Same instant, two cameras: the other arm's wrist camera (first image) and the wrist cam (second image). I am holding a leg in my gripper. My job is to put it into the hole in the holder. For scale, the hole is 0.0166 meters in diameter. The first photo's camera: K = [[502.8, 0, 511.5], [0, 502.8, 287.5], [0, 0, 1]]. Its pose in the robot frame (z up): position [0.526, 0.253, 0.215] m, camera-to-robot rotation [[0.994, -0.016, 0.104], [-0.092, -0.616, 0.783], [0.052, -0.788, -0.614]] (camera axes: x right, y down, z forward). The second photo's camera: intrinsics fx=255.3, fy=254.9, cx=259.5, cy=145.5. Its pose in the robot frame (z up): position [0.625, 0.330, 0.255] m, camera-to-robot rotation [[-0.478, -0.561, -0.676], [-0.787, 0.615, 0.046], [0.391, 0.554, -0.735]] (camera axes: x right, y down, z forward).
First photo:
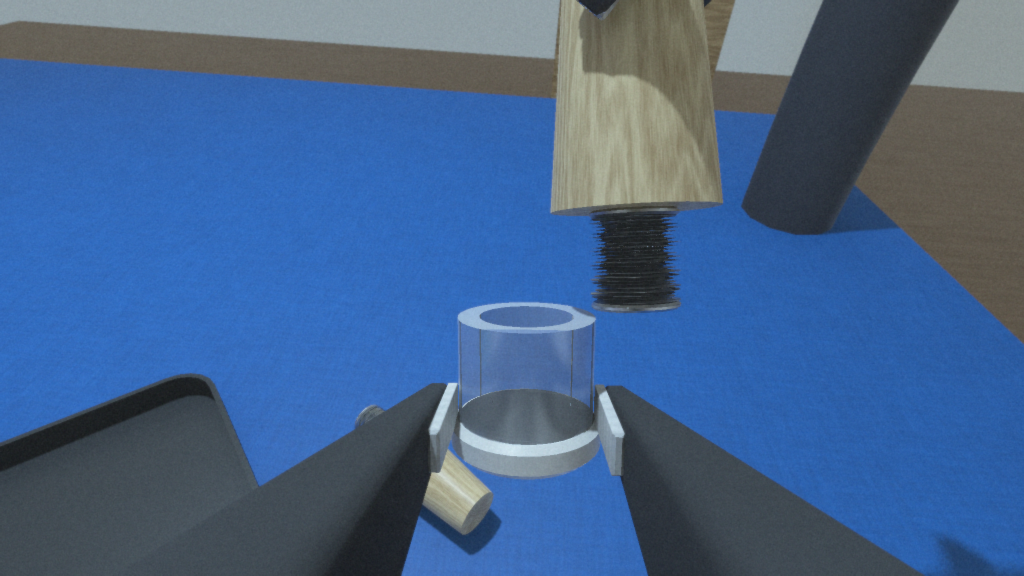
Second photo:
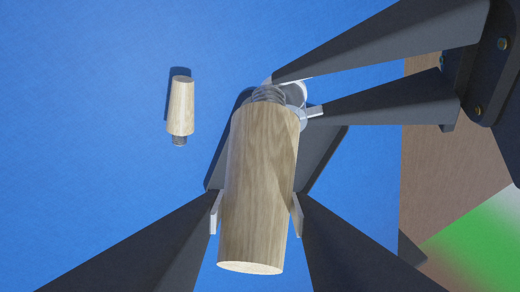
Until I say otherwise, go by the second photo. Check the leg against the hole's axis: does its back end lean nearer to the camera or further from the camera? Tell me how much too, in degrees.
4 degrees further

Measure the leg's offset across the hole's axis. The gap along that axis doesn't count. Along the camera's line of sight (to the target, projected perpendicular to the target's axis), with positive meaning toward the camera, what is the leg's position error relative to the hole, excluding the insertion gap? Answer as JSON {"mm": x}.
{"mm": 18.0}

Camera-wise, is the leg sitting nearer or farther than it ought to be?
nearer

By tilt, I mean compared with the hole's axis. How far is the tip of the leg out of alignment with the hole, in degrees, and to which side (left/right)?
4 degrees, right

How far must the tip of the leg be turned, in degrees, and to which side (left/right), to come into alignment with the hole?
4 degrees, left

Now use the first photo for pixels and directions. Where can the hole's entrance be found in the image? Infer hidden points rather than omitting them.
(526, 315)

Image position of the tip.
(635, 307)

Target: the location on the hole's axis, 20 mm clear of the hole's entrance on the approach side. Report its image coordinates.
(527, 200)

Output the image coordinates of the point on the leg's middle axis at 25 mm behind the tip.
(632, 164)

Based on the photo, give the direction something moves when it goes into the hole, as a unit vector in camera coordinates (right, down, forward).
[0.00, 0.99, 0.17]

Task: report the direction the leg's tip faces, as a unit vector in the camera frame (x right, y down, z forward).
[0.04, 1.00, 0.08]

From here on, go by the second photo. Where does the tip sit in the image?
(268, 96)

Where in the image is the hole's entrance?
(283, 122)

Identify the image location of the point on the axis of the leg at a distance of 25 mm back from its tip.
(263, 141)

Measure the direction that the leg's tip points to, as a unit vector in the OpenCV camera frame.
[0.10, -0.82, 0.56]

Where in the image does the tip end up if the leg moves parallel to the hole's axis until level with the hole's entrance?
(268, 94)

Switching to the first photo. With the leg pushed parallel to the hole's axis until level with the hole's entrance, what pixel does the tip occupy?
(634, 315)

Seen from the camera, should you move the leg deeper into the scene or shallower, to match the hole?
Shallower

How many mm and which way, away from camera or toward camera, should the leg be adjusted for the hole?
3.4 mm toward the camera.

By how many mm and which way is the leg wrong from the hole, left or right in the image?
19.0 mm right

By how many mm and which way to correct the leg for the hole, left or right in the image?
19.0 mm left
